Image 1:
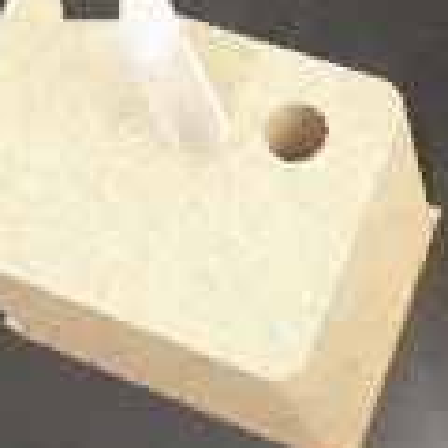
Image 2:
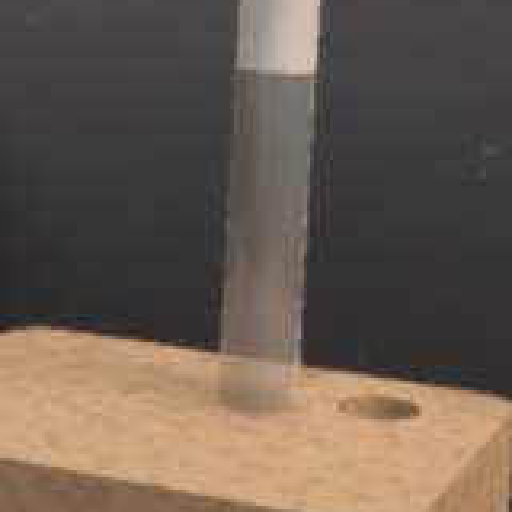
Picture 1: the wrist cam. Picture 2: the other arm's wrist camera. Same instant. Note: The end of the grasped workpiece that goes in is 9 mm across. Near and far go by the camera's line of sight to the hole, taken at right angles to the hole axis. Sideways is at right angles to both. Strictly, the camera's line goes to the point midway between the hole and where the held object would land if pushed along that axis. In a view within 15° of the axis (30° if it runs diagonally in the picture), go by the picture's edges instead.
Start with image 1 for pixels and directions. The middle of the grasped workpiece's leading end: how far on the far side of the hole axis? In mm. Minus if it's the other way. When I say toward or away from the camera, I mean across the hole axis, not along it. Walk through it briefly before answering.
Image 1: tip at (204, 138), hole at (295, 131)
Image 2: tip at (257, 402), hole at (379, 407)
Let g be the gap along the axis, d the offset away from image 1's camera, and s the offset to the right in image 1
s ≈ -13.0 mm
In image 1 it looks 4.2 mm out along the axis: 0.39 g + 0.92 d + 0.06 s = 4.2
In image 2 it looks -0.3 mm out along the axis: 0.96 g + 0.24 d + 0.14 s = -0.3
Solving: g = 0.3 mm, d = 5.3 mm
Answer: 5.3

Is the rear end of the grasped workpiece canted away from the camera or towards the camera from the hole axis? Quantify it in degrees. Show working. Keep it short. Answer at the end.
Tip at (204, 138)
30 mm back along its center line: (160, 59)
If it were straight, that would be at (160, 59)
The difference has a component of 0.0 px towards the camera
At about 6.5 px/mm, that's 0.0 / 6.5 = 0.0 mm
Its rear end leans asin(0.0 / 30) = 0° that way
Answer: 0°
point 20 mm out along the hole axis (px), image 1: (274, 80)
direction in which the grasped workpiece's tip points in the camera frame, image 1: [0.23, 0.46, 0.86]
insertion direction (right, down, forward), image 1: [0.23, 0.46, 0.86]
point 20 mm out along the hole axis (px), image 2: (389, 236)
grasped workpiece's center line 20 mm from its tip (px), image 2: (266, 229)
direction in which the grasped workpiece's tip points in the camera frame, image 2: [-0.06, 1.00, 0.04]
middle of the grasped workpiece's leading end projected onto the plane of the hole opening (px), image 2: (257, 403)
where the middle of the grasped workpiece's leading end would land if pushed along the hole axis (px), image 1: (204, 139)

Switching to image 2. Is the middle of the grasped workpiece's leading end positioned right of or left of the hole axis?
left

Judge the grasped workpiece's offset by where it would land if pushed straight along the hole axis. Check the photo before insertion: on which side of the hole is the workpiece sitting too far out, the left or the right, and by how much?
The left, 14.1 mm

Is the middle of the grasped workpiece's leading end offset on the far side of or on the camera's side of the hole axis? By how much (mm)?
1.2 mm to the camera's side
